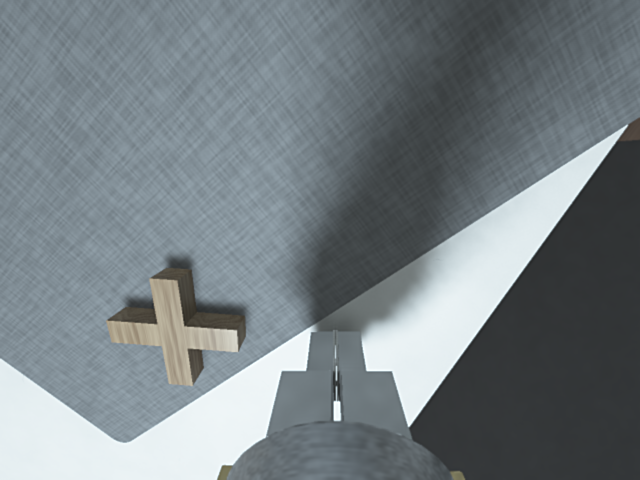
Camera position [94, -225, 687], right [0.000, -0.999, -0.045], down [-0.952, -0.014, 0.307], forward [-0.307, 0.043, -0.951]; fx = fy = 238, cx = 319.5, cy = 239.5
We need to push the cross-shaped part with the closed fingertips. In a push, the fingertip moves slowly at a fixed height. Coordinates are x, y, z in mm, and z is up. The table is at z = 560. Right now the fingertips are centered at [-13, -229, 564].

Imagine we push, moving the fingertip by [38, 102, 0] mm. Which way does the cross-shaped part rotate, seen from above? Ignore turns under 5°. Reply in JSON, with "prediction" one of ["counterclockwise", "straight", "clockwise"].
{"prediction": "counterclockwise"}

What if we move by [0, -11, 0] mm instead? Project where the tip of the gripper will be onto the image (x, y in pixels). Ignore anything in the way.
[353, 343]

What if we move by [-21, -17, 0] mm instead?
[361, 370]

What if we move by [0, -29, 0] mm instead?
[382, 343]

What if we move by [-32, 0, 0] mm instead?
[334, 381]
